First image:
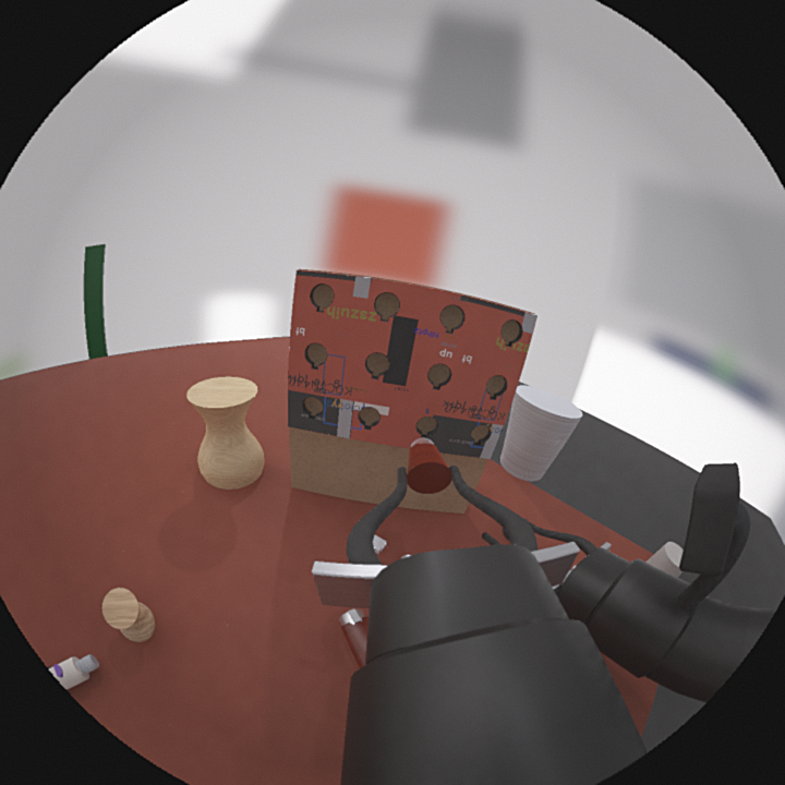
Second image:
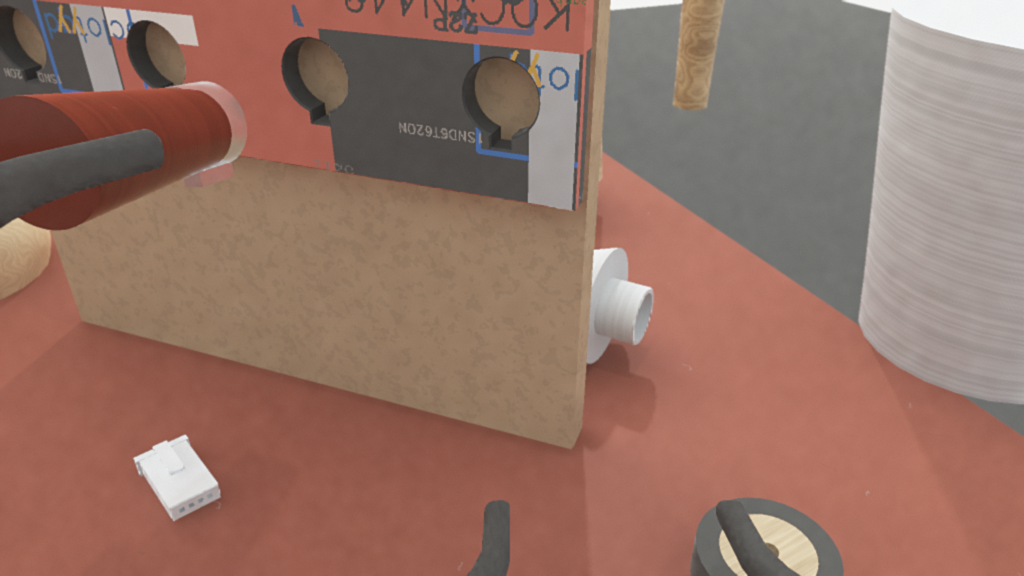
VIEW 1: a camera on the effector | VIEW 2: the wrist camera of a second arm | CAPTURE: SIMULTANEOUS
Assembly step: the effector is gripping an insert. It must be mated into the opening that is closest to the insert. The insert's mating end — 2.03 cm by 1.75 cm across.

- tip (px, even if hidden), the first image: (422, 448)
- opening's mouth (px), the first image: (427, 426)
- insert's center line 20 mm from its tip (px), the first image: (425, 460)
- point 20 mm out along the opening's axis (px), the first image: (429, 439)
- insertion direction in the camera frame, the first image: [0.03, -0.38, 0.93]
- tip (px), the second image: (214, 123)
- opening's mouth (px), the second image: (314, 76)
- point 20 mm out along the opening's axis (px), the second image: (263, 100)
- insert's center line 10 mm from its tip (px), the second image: (180, 131)
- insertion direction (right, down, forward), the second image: [0.36, -0.48, 0.80]
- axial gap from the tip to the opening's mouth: 30 mm
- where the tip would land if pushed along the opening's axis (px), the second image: (297, 84)
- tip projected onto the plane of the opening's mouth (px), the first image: (420, 428)
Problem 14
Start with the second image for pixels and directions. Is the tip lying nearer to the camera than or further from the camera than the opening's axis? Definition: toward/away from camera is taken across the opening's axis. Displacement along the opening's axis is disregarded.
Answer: further
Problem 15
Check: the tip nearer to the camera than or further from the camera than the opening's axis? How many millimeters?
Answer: 6 mm further
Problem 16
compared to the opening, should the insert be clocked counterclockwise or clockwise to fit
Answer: clockwise
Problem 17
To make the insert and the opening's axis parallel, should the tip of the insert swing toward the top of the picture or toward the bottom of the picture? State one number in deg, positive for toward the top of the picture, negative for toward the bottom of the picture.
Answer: 8
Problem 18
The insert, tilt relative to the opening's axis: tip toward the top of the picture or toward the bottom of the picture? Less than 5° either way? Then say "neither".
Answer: down
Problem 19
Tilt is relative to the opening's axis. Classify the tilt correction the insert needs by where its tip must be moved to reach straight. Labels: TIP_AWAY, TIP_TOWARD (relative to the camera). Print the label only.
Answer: TIP_TOWARD
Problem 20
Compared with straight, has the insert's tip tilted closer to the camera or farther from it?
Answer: Farther from the camera.
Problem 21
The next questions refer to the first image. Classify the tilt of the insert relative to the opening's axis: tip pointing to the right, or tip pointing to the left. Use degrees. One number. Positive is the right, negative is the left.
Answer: -3
